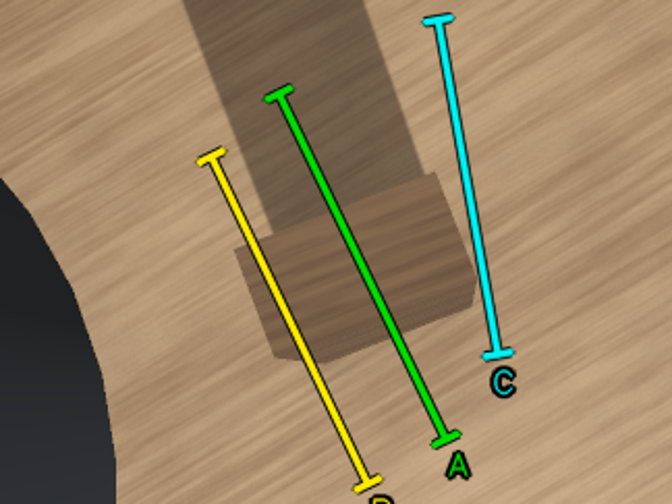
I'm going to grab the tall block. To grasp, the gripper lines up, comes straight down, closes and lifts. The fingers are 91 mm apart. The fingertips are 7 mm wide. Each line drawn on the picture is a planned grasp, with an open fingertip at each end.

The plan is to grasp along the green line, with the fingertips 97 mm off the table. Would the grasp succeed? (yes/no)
yes
